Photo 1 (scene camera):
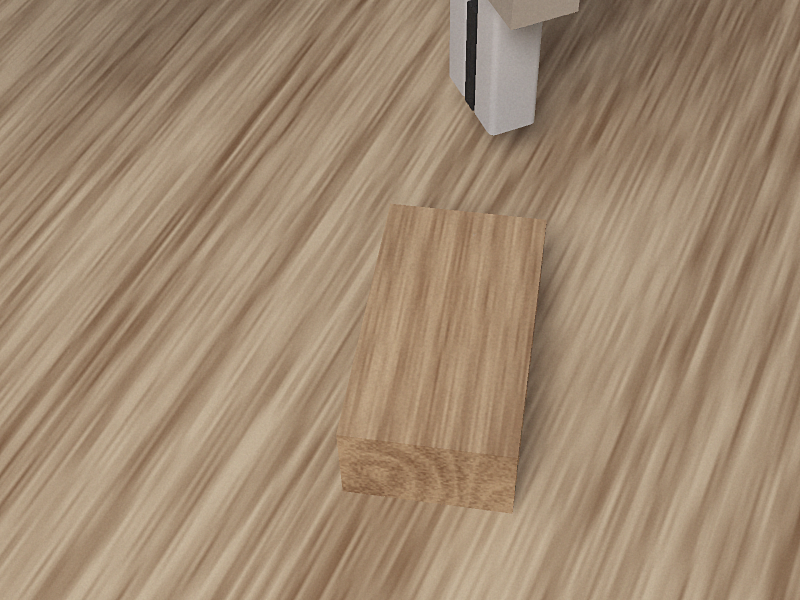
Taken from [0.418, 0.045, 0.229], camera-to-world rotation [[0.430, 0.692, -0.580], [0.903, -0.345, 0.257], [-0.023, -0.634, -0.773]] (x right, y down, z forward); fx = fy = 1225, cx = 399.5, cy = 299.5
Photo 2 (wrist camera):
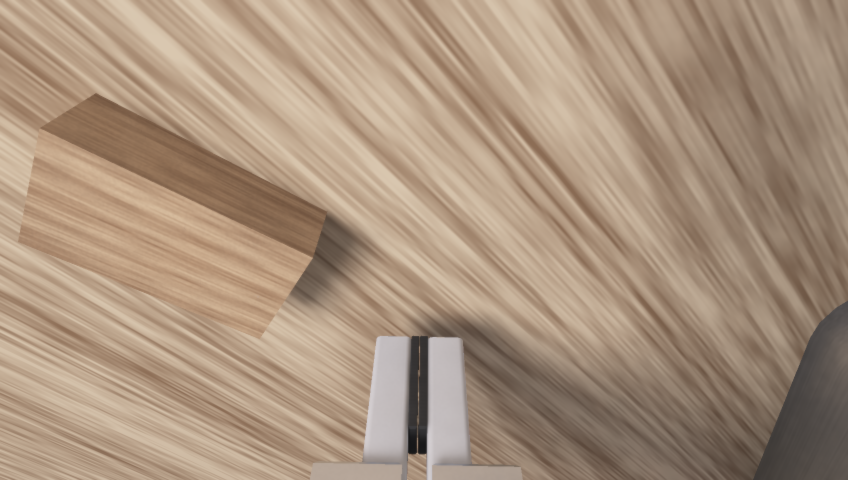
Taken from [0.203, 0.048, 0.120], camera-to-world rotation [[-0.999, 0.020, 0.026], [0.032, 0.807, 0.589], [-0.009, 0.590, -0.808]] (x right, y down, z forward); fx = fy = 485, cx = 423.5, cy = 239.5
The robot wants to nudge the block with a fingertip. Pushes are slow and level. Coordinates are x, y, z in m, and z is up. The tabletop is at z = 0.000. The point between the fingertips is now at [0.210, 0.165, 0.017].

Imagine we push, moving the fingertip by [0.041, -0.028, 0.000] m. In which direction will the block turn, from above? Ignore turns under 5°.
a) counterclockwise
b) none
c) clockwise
b

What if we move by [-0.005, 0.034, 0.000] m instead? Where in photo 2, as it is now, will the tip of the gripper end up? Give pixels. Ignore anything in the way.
[437, 414]
